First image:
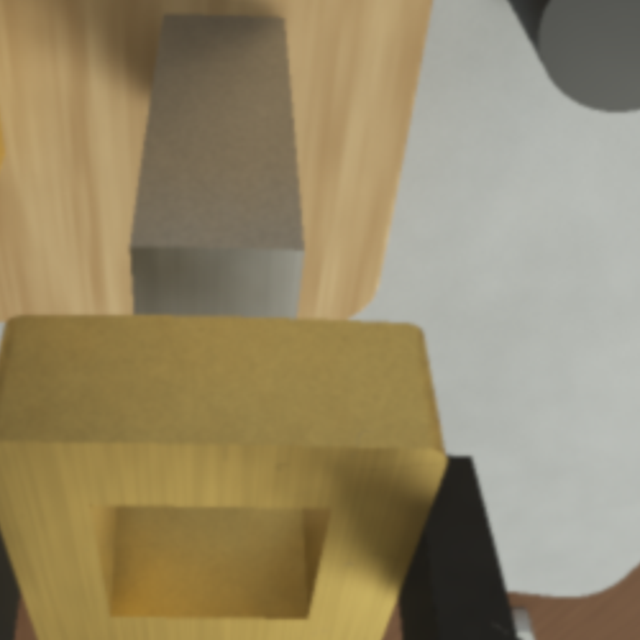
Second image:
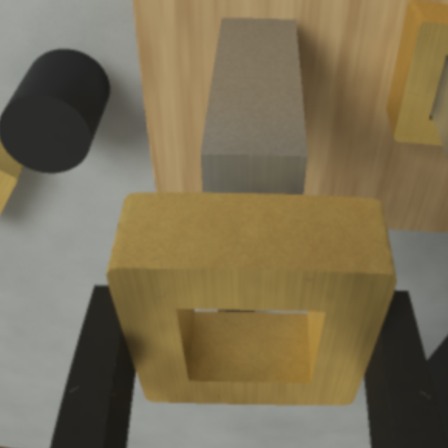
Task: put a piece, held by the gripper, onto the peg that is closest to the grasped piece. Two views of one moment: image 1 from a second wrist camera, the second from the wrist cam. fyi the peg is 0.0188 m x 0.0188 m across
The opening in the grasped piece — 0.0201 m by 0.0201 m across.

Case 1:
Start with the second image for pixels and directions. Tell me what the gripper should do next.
It's lined up and straight, so slide it straight on.
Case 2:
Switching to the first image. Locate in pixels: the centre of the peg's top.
[215, 310]
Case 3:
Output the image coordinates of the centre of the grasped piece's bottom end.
[211, 446]
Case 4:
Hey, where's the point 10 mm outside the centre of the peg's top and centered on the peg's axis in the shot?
[213, 375]
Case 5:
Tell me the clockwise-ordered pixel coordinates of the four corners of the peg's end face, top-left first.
[129, 246], [304, 250], [291, 368], [137, 365]
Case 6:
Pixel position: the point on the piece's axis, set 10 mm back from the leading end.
[210, 530]
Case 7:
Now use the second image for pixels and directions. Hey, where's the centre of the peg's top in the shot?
[253, 194]
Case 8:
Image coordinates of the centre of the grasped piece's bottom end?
[251, 276]
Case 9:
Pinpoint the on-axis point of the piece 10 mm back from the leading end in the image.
[250, 327]
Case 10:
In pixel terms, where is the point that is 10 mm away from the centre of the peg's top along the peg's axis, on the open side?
[252, 232]
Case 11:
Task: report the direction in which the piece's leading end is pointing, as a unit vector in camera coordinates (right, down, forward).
[-0.01, -0.83, 0.57]
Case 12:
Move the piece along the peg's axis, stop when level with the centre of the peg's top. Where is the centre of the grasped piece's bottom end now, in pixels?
[253, 194]
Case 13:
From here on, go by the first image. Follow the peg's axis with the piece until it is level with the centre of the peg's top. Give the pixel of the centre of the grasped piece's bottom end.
[214, 310]
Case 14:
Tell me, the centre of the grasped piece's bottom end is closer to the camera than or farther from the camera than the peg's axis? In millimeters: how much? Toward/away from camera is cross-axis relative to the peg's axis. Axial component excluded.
0.1 mm closer
